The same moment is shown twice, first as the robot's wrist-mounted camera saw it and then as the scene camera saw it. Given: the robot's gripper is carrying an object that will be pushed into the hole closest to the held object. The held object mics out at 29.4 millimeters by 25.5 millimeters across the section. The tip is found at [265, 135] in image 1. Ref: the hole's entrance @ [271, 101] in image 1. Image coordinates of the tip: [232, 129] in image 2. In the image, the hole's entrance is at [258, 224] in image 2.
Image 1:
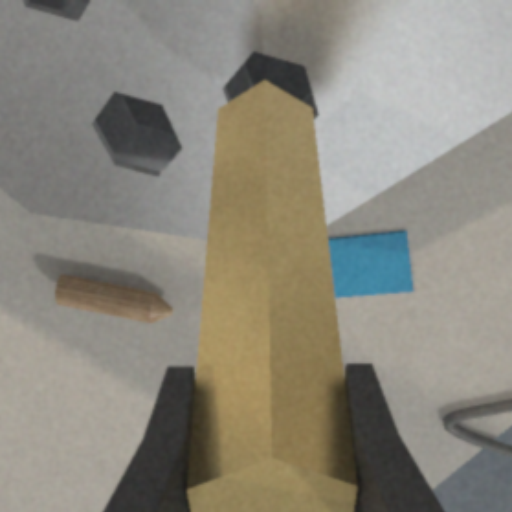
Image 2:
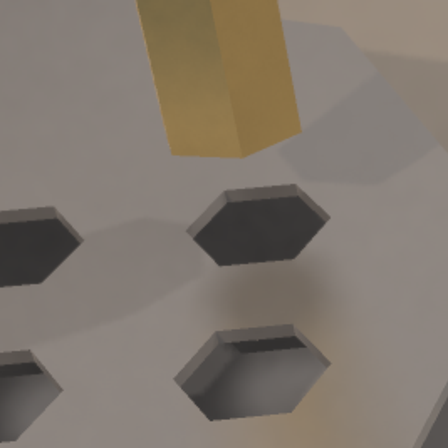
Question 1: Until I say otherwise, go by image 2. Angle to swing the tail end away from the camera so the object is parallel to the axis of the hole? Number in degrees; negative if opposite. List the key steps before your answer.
Tip at [232, 129]
20 mm back along its center line: [212, 34]
If it were straight, that would be at [212, 42]
The difference has a component of 10.2 px farther from the camera
At about 2.76 px/mm, that's 10.2 / 2.76 = 3.7 mm
Its tail end leans asin(3.7 / 20) = 11° that way, so its tip points closer to the camera
=> -11

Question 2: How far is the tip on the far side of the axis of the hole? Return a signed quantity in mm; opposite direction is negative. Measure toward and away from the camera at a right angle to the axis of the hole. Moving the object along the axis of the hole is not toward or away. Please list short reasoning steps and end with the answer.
Image 2: tip at [232, 129], hole at [258, 224]
Image 1: tip at [265, 135], hole at [271, 101]
Let g be the gap along the axis, d the offset away from image 2's camera, and s the offset to the right in image 2
s ≈ -0.8 mm
In image 2 it looks 19.2 mm out along the axis: 0.81 g + 0.59 d = 19.2
In image 1 it looks 8.4 mm out along the axis: 0.49 g - 0.62 d + 0.61 s = 8.4
Solving: g = 21.7 mm, d = 2.8 mm
=> 2.8

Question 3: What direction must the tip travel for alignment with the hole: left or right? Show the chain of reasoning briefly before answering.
Tip at [232, 129], hole at [258, 224]
Gap along the axis ≈ 21.8 mm
Pushed straight in, it lands at [252, 217]
Its miss has a component of 4.1 px left
Scale that way ≈ 4.92 px/mm
Offset = 4.1 / 4.92 = 0.8 mm
=> right

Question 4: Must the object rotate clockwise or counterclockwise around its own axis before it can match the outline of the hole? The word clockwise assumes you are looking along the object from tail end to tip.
counterclockwise
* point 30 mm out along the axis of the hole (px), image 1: [253, 158]
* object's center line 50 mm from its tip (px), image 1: [267, 240]
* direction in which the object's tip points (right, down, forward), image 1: [-0.03, -0.76, 0.64]
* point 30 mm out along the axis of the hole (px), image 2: [230, 101]
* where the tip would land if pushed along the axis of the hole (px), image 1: [277, 95]
